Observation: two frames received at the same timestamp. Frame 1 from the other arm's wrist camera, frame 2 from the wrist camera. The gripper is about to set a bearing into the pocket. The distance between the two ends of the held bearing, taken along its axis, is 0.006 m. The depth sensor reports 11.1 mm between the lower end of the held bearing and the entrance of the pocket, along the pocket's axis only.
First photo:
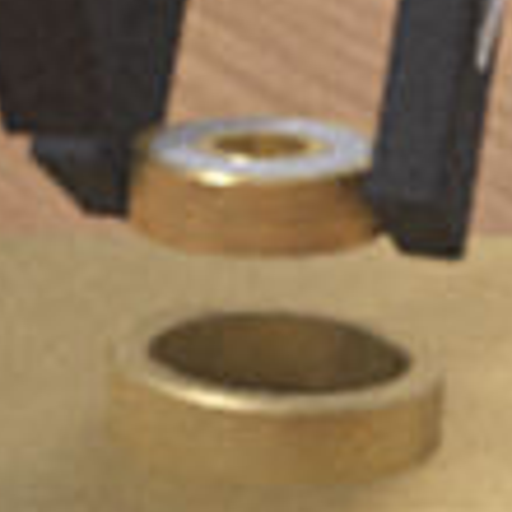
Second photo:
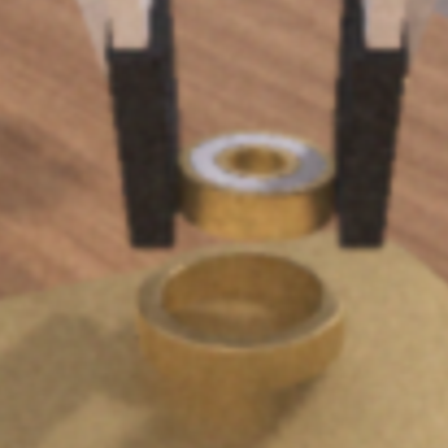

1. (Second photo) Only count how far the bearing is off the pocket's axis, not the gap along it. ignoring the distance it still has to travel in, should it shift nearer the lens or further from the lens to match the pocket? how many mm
nearer the lens, 2.7 mm

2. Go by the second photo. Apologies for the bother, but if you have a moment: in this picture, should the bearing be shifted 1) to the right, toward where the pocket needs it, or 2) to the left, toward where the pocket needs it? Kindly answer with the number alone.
2

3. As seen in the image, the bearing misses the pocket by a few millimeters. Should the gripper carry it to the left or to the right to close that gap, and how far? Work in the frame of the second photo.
To the left, 1.8 mm

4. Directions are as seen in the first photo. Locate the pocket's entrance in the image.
(278, 351)

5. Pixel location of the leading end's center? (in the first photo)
(259, 222)

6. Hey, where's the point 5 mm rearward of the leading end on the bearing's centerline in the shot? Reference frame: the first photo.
(261, 160)

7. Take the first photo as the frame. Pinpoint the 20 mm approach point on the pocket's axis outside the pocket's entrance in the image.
(298, 107)

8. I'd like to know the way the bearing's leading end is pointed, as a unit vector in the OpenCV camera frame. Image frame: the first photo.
[-0.04, 0.98, 0.21]

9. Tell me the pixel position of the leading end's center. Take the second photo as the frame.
(255, 205)

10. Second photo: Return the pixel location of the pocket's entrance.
(241, 292)

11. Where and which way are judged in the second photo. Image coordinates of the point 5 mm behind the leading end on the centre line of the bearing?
(257, 169)

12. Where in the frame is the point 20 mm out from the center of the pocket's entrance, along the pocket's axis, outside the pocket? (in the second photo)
(240, 151)

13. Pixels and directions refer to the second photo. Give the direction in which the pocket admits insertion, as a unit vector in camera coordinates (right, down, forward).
[0.00, 0.90, 0.44]

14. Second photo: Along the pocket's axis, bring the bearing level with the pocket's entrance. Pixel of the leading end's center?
(255, 281)

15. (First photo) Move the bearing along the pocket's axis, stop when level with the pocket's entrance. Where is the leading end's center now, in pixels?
(249, 358)
